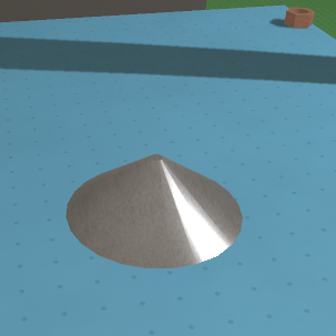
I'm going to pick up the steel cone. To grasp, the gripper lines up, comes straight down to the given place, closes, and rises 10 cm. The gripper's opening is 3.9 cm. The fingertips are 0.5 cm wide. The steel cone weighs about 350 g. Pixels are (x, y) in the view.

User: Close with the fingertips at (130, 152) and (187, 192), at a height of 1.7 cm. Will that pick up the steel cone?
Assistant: No.
